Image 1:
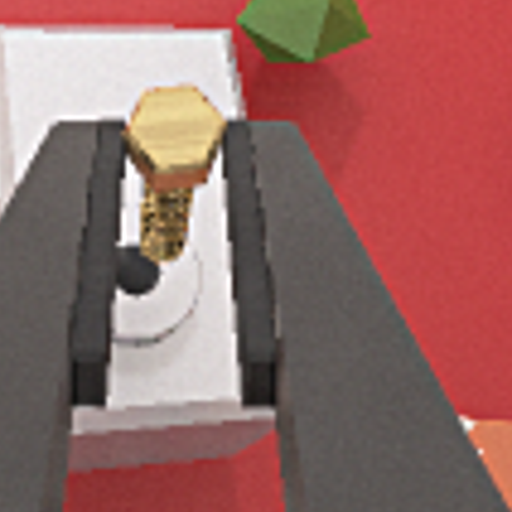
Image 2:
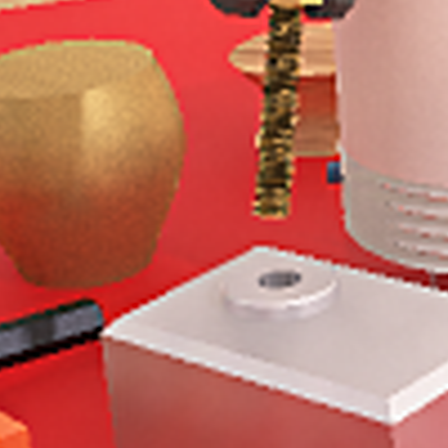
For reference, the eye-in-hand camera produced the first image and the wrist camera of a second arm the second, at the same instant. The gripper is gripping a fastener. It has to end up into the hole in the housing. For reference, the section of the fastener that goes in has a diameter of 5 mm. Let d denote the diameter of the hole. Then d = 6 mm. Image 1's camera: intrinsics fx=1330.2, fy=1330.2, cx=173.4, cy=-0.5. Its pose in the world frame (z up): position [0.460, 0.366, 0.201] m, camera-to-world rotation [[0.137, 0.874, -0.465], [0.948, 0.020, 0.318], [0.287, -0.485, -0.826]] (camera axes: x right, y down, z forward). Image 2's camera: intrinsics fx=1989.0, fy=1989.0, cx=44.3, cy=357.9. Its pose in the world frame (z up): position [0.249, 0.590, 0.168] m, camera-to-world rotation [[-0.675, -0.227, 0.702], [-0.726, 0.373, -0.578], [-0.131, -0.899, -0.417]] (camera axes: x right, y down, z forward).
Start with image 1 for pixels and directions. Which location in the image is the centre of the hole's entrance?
[134, 269]
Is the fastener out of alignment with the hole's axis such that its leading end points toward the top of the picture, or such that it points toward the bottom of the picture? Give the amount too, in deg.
3 degrees up
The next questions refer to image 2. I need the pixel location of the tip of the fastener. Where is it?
[271, 214]
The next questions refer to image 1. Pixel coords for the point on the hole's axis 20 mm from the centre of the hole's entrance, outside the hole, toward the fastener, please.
[187, 205]
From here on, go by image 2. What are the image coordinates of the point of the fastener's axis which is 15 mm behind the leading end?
[279, 100]
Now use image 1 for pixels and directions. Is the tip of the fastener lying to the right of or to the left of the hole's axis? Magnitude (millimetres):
0.4 mm right
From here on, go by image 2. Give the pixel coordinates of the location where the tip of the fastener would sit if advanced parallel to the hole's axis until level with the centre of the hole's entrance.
[277, 280]
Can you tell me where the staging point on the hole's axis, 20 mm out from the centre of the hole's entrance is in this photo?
[266, 138]
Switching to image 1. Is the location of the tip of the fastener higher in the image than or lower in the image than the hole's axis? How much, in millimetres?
0.0 mm
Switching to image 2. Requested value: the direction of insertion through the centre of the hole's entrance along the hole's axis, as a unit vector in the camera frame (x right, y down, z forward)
[0.13, 0.90, 0.42]
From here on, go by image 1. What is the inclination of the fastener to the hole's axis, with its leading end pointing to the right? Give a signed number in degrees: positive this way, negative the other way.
14
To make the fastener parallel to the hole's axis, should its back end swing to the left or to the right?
right
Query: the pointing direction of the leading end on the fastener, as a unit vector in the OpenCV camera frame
[-0.04, 0.46, 0.89]
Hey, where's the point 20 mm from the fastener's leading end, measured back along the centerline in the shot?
[169, 176]
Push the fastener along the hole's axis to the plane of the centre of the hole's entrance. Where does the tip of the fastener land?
[138, 270]
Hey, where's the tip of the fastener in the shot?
[162, 241]
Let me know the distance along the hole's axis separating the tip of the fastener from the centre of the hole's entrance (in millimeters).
9.5
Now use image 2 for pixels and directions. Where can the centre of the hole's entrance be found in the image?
[279, 279]
